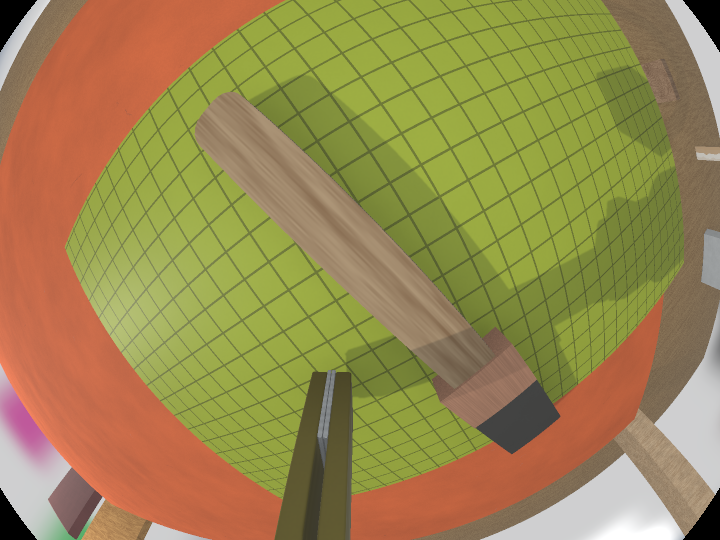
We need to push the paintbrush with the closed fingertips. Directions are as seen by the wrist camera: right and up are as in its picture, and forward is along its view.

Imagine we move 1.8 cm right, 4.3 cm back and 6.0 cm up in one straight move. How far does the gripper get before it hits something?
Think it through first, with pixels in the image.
Path of the gripper's tip: (333, 394) to (407, 180)
Height above the table: 0.6 cm to 3.1 cm
Nothing is in the way.
Answer: All the way

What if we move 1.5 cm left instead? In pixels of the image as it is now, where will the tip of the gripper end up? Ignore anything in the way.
(294, 392)

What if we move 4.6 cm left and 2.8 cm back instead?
(179, 415)
